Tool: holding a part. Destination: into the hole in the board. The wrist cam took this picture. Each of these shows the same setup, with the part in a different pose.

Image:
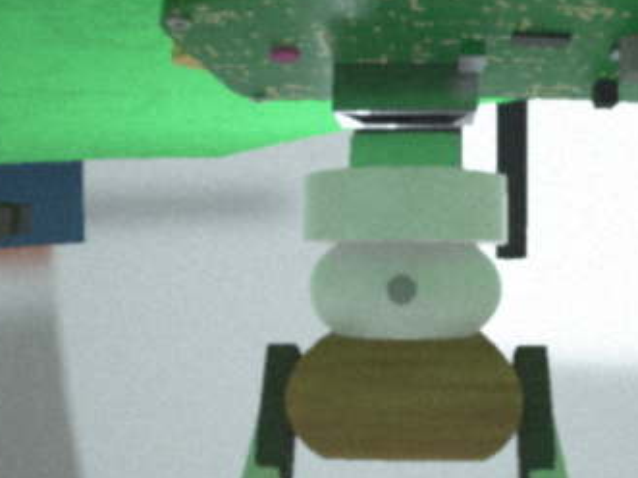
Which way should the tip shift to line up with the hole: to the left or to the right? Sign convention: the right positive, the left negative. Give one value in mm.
0.0

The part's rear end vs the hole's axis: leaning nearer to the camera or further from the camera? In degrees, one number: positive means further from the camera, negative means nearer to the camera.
0

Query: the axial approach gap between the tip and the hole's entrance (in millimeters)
3.8 mm

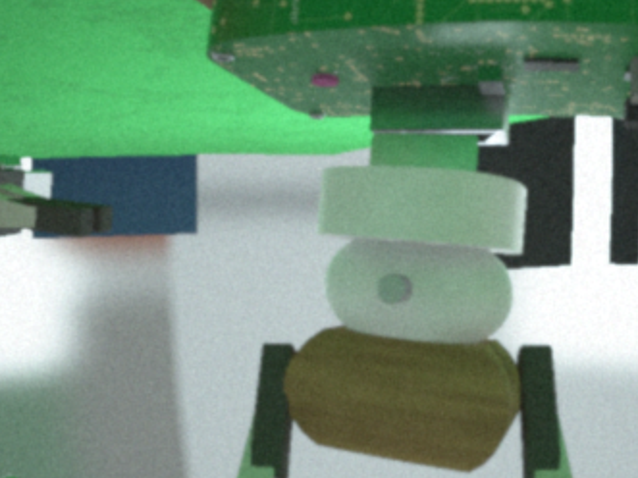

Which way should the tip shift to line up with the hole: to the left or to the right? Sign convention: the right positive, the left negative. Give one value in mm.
2.4

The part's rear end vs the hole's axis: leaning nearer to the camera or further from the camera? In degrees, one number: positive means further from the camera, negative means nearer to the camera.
0

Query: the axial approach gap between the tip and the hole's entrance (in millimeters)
2.4 mm

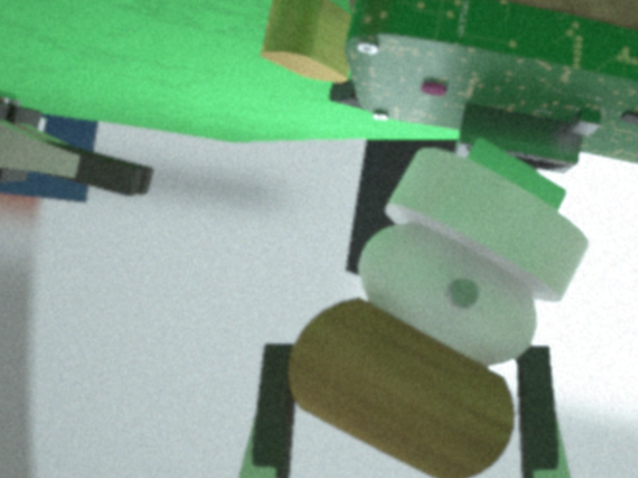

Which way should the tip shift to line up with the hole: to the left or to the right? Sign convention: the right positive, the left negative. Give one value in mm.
-1.3

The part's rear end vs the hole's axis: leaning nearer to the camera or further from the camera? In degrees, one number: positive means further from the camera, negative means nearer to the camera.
-6

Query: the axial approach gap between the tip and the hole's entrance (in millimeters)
5.8 mm

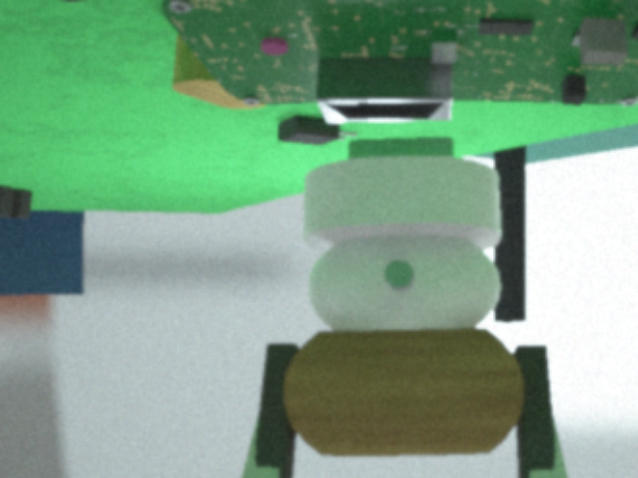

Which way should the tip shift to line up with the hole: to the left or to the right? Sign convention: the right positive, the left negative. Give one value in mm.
-3.6

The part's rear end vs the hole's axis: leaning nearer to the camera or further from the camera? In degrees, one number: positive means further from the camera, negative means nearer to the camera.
-3

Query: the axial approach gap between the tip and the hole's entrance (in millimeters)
8.0 mm

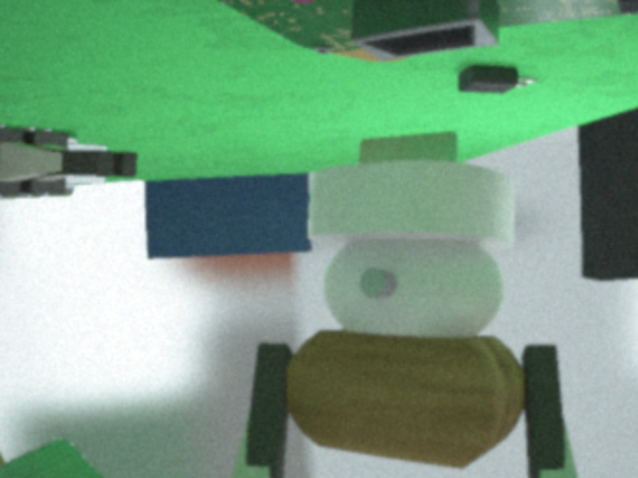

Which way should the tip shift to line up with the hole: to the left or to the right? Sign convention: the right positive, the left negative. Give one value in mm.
1.7

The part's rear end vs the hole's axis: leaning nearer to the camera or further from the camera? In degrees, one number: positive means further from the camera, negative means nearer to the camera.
-2

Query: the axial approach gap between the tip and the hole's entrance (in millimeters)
21.5 mm

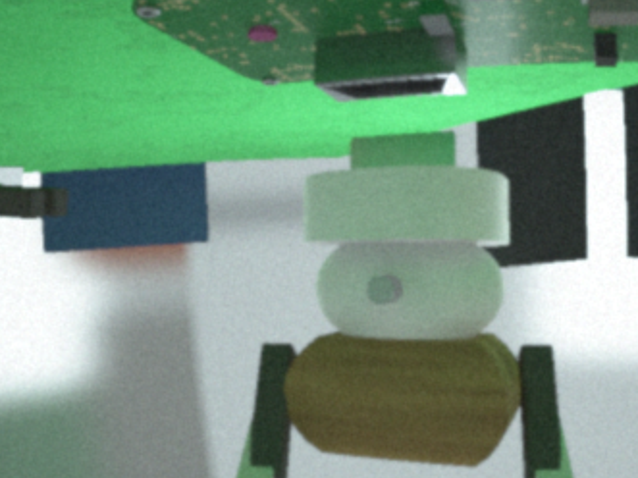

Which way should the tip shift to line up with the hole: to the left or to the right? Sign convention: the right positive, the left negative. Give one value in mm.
-3.3

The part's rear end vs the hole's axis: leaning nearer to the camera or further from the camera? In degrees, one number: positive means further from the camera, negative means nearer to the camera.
0

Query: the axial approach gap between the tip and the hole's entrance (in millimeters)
9.7 mm

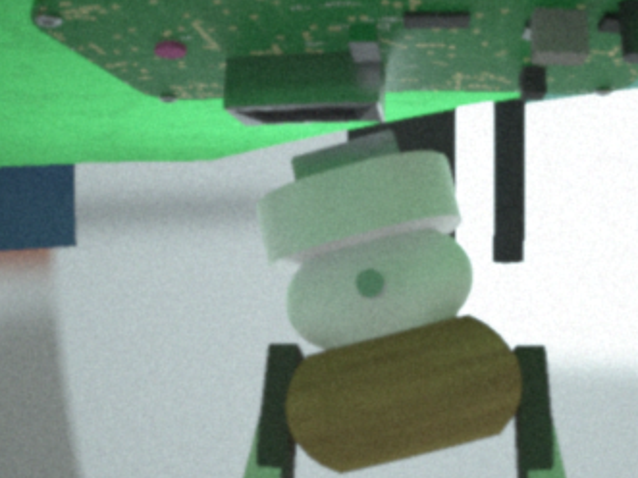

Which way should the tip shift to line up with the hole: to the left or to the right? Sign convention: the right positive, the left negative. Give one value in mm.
-7.8

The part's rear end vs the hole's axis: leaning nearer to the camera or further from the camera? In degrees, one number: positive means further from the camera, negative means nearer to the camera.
-7

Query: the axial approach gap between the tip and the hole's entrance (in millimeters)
3.2 mm
